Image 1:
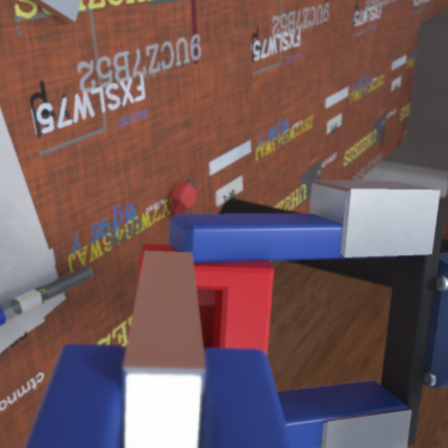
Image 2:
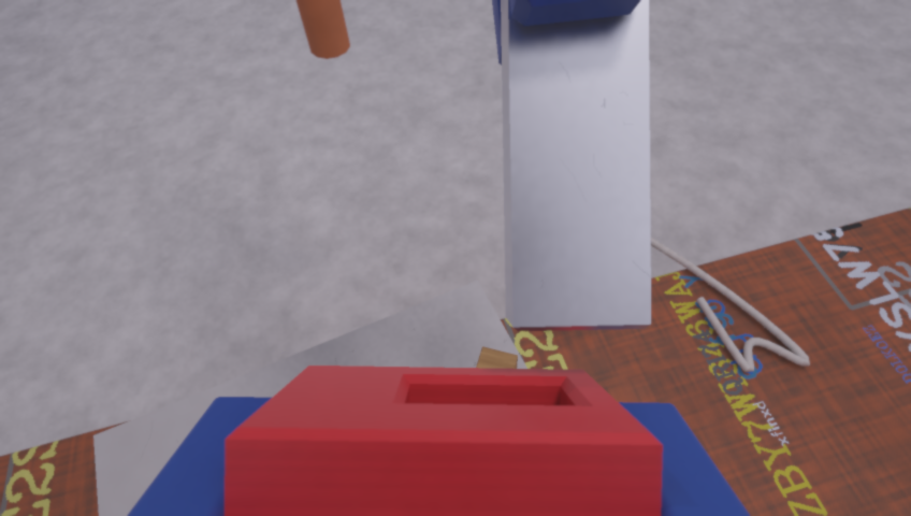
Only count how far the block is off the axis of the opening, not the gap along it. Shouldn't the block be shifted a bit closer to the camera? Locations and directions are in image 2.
Yes
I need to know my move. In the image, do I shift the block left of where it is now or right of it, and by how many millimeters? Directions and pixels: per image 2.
Left of it, 13.8 mm
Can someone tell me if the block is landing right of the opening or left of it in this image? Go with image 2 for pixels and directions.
It's landing right of it.
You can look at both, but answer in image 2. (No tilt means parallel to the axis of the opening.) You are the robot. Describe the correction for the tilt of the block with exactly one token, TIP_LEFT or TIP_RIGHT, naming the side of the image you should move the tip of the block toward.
TIP_LEFT
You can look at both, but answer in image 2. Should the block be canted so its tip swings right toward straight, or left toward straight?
Left
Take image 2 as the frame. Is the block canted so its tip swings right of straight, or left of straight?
Right
